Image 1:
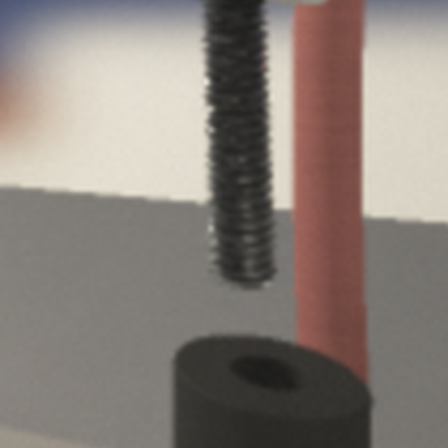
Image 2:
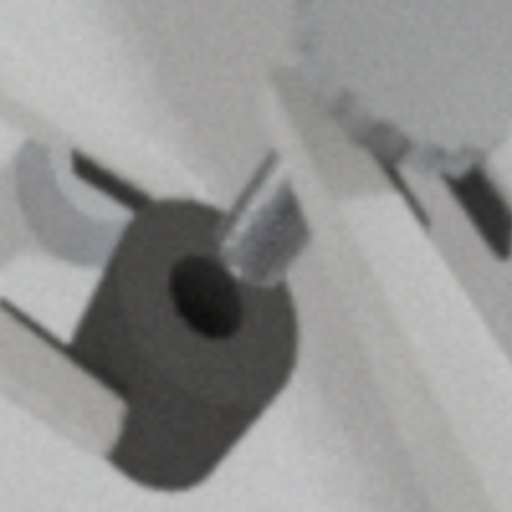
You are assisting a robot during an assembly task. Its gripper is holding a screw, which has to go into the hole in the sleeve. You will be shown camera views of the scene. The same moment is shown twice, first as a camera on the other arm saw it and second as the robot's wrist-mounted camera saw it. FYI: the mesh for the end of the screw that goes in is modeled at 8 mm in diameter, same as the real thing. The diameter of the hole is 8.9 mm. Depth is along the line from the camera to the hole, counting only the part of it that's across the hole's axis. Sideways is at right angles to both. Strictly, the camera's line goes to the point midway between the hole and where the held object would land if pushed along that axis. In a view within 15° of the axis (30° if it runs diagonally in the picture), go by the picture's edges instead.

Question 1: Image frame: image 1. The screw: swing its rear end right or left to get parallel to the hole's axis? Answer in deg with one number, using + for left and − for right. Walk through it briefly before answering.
Tip at [242, 279]
30 mm back along its center line: [235, 45]
If it were straight, that would be at [243, 46]
The difference has a component of 8.9 px left
At about 8.84 px/mm, that's 8.9 / 8.84 = 1.0 mm
Its rear end leans asin(1.0 / 30) = 2° that way, so its tip points right
So: -2
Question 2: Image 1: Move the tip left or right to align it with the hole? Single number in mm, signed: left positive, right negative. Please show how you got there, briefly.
Tip at [242, 279], hole at [268, 372]
Gap along the axis ≈ 11.6 mm
Pushed straight in, it lands at [241, 367]
Its miss has a component of 27.5 px left
Scale that way ≈ 8.95 px/mm
Offset = 27.5 / 8.95 = 3.1 mm
So: -3.1
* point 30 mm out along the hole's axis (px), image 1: [270, 140]
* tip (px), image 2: [250, 249]
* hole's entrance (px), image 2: [205, 296]
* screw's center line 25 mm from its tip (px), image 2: [321, 157]
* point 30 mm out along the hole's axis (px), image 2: [272, 193]
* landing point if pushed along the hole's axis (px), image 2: [225, 286]
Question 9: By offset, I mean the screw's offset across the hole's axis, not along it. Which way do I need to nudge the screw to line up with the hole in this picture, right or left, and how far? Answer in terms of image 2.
Left, 2.9 mm
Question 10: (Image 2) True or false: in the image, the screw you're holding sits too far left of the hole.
False
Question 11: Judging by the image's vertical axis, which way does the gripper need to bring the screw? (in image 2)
Down
